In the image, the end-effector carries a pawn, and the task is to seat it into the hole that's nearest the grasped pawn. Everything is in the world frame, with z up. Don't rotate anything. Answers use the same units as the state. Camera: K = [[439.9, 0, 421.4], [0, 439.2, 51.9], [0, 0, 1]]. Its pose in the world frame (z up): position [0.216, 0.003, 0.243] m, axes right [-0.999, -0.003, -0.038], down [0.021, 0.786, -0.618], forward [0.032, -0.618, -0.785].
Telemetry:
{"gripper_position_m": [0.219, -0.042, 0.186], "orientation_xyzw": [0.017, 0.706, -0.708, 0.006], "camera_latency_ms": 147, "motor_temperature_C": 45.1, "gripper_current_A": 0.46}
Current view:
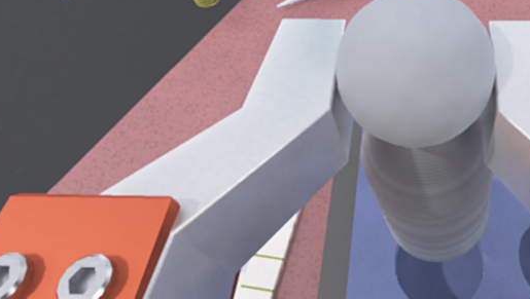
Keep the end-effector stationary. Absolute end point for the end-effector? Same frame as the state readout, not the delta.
[0.219, -0.042, 0.186]
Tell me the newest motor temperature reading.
45.1 C
